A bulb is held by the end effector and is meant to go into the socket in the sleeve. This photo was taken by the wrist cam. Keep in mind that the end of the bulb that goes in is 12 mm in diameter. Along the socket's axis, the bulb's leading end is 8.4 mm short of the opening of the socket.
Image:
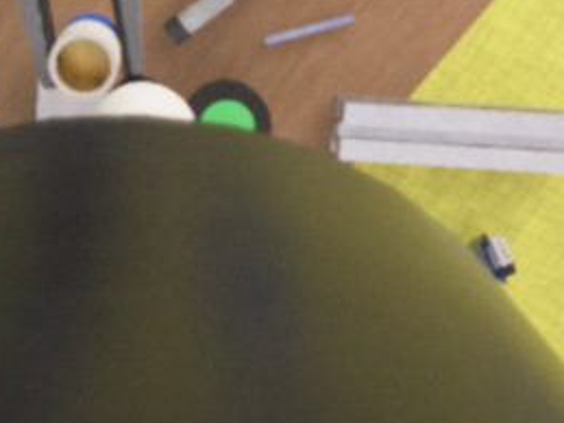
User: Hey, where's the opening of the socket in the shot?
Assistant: [83, 65]
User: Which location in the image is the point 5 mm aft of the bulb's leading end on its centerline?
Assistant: [138, 105]
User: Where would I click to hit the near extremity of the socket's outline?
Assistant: [88, 38]
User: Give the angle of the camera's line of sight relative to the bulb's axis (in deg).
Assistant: 18°
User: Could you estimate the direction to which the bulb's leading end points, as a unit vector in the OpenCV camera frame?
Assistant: [-0.06, -0.37, 0.93]
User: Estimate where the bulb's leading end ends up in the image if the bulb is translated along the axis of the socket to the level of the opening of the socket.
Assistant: [138, 87]
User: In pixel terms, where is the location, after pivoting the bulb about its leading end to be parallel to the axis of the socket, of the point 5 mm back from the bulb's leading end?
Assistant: [137, 105]
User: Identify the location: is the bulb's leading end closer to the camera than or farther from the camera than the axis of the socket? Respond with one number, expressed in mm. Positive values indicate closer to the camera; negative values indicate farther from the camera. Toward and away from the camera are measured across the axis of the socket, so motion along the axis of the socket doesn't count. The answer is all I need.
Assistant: -2.5
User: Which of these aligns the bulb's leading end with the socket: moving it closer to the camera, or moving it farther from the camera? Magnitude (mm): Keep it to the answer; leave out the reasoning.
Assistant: closer, 2.5 mm
